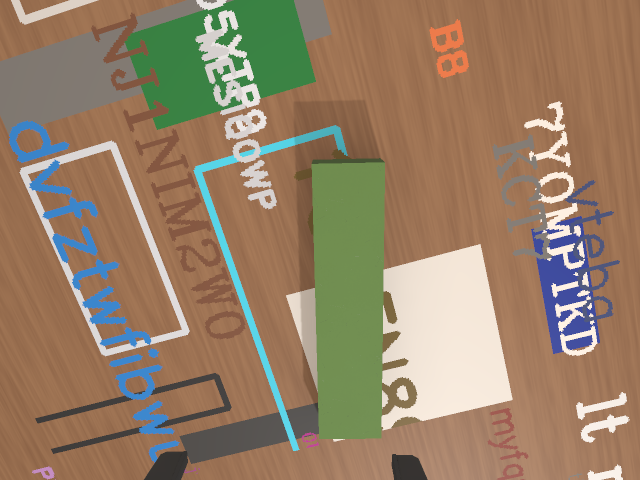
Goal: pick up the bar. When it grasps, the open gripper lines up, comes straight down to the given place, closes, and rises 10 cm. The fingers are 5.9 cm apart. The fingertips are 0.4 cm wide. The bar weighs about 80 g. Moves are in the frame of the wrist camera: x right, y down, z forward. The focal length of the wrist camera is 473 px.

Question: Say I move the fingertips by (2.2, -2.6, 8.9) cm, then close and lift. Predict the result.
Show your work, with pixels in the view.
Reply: Open fingertips: (285, 317) and (408, 318)
Their height above the table: 2.3 cm
Way in: clear.
Between the pads: nothing. They close 0.4 cm short of it.
Answer: The fingers miss it, and close on air.

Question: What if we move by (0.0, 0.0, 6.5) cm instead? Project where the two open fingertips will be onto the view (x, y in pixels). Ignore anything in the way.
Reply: (230, 386) and (368, 388)

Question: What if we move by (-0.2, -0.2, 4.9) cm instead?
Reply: (217, 393) and (368, 395)

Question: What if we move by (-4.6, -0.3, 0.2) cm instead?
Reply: (32, 442) and (233, 445)

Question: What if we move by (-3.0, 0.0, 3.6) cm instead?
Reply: (133, 411) and (294, 413)
